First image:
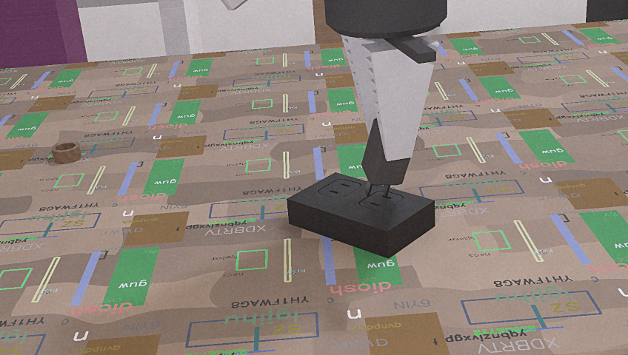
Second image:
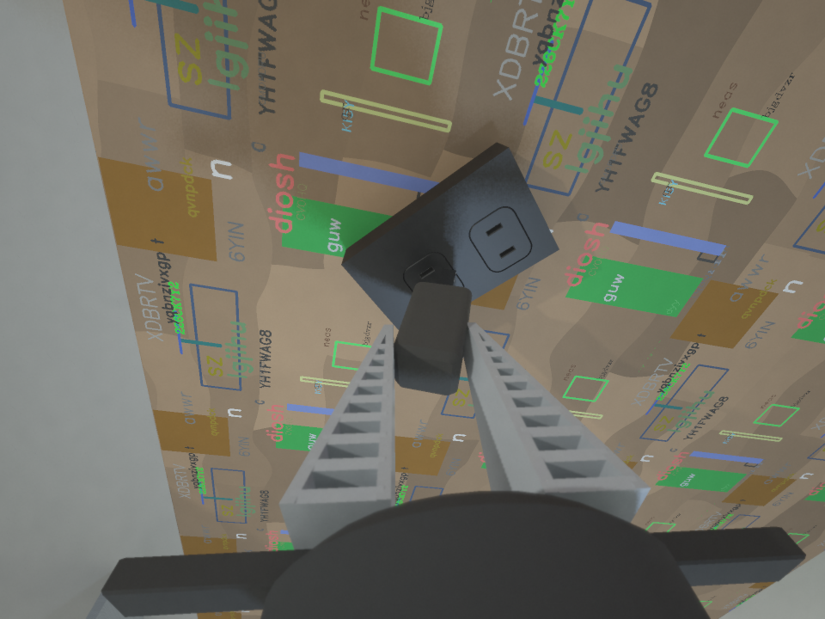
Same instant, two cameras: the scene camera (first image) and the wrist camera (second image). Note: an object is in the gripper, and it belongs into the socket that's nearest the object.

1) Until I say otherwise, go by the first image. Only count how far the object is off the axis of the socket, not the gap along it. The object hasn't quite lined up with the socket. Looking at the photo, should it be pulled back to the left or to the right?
It should be pulled back to the right.
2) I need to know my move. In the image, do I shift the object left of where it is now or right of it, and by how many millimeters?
Right of it, 3.5 mm
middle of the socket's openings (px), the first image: (381, 200)
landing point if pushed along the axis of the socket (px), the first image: (375, 197)
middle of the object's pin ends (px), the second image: (448, 281)
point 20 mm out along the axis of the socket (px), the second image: (438, 304)
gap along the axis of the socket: 2.2 mm
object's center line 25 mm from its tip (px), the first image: (384, 164)
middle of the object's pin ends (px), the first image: (375, 194)
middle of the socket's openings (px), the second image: (434, 282)
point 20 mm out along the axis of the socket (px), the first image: (379, 172)
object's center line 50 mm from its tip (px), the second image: (427, 364)
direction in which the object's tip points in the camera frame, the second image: [0.23, -0.66, 0.72]
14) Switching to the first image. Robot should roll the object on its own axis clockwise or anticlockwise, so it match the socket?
anticlockwise
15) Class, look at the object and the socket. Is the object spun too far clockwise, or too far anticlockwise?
clockwise
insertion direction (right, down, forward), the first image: [0.07, 0.91, 0.41]
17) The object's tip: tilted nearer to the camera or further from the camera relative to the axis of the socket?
further
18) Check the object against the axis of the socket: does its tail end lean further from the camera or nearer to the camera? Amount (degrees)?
nearer, 12°
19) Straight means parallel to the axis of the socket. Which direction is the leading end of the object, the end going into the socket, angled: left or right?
left
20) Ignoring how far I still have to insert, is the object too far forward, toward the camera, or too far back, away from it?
It's too far back.
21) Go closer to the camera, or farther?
Closer.
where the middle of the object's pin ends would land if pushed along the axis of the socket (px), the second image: (447, 279)
